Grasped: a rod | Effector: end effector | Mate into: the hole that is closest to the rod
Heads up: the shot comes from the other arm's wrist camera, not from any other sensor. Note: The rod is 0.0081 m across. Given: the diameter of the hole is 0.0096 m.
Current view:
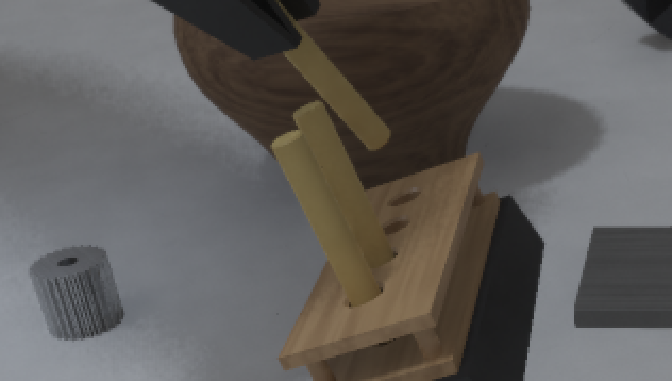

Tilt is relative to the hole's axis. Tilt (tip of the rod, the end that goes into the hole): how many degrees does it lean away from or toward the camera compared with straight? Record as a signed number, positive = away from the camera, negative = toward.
15.0°
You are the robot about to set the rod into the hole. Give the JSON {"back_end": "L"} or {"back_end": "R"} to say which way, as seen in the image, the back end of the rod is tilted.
{"back_end": "L"}
